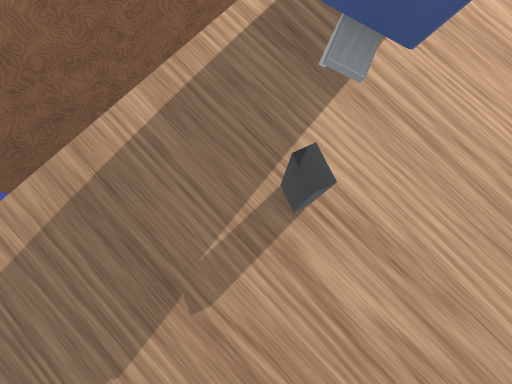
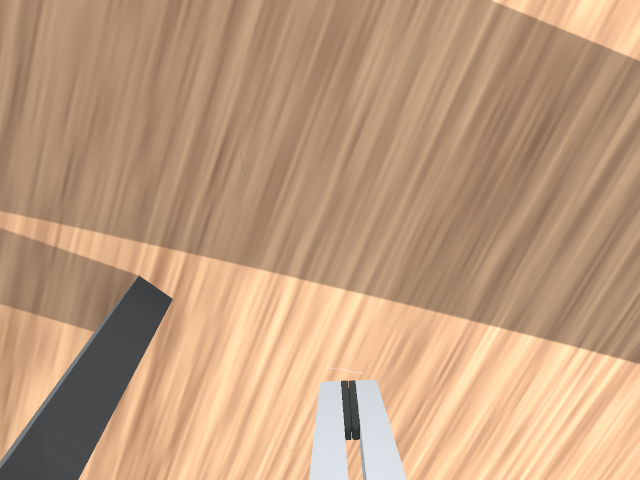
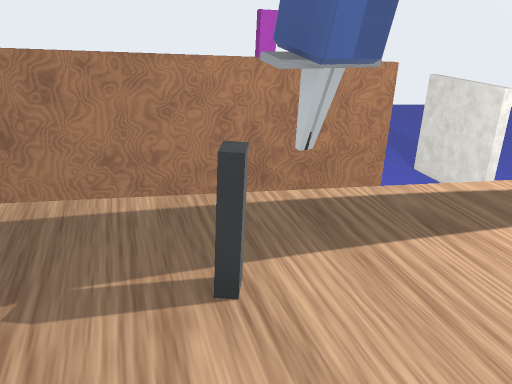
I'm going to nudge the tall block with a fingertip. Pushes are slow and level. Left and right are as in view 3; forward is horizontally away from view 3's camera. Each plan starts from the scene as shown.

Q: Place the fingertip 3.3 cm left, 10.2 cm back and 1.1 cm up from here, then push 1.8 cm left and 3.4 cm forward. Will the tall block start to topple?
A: Yes

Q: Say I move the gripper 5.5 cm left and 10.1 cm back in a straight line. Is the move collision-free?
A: No.

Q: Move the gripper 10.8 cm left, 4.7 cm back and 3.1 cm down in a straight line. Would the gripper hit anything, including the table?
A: No.

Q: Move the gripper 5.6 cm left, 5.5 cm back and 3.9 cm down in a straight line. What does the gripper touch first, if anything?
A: The tall block

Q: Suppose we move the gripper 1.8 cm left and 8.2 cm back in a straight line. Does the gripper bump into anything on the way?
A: No.

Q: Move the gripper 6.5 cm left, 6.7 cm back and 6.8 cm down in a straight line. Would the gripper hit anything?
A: Yes
